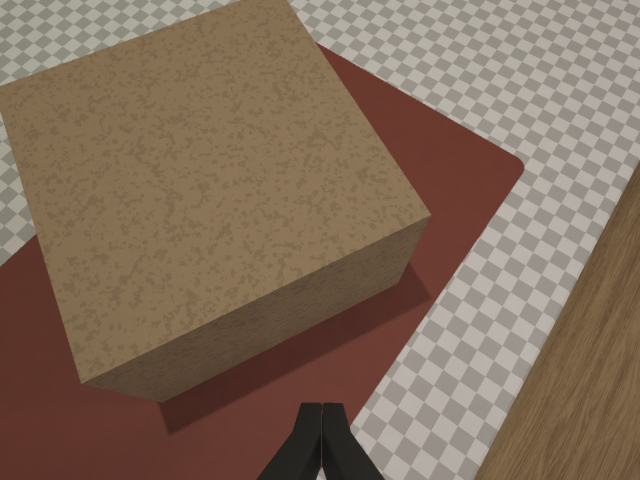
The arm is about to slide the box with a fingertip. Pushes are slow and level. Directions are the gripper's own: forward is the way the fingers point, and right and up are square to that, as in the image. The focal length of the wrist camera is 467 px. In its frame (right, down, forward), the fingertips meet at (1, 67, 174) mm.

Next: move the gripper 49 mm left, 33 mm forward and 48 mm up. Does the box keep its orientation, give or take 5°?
No

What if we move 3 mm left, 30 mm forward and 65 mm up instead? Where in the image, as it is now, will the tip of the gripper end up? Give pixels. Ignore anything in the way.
(315, 234)

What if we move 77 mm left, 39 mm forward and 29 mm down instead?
(158, 426)

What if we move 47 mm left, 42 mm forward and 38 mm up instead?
(218, 287)

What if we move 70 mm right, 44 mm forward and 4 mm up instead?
(473, 360)

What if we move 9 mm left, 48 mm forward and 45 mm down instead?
(304, 445)

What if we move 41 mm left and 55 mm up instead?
(206, 275)

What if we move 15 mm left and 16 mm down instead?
(283, 456)
